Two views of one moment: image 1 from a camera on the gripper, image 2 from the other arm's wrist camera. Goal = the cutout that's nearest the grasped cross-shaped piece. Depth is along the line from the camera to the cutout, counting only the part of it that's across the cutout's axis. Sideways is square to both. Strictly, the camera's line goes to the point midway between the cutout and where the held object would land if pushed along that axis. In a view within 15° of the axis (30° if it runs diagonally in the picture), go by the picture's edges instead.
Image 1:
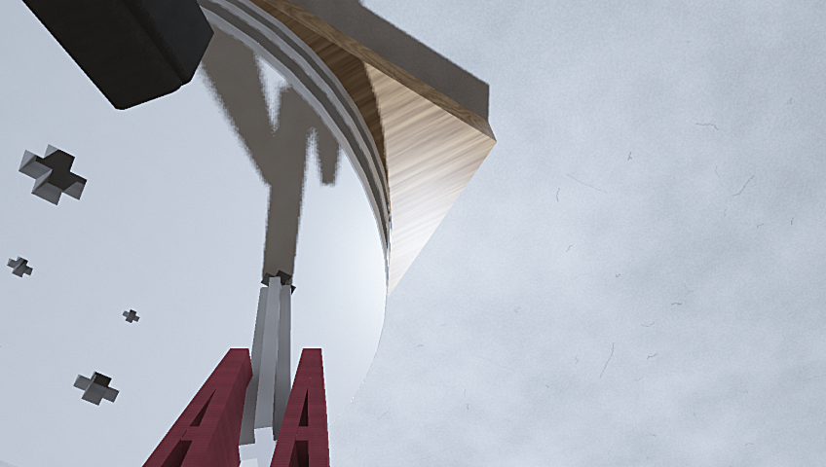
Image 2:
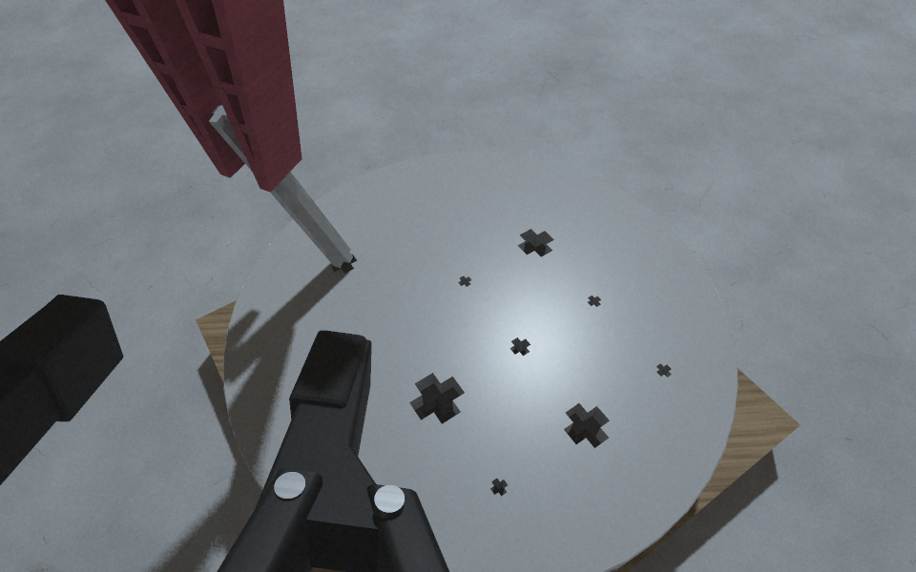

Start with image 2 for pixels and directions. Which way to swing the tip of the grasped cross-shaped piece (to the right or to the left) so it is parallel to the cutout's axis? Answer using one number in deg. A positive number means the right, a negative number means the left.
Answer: -15.6
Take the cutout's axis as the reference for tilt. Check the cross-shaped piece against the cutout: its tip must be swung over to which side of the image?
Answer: Left
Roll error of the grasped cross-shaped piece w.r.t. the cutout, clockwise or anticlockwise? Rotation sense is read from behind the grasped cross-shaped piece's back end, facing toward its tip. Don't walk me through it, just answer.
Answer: anticlockwise
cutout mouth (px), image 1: (278, 284)
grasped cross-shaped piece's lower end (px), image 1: (276, 290)
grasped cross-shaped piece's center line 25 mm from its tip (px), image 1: (273, 328)
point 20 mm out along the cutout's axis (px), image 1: (262, 326)
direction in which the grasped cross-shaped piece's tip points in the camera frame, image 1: [-0.20, -0.26, 0.95]
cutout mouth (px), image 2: (343, 262)
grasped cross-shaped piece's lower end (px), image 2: (342, 257)
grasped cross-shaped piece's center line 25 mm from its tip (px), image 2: (309, 217)
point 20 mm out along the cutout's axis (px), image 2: (333, 226)
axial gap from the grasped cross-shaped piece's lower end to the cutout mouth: 3.0 mm
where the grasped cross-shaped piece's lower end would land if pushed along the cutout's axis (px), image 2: (343, 262)
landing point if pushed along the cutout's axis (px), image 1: (278, 285)
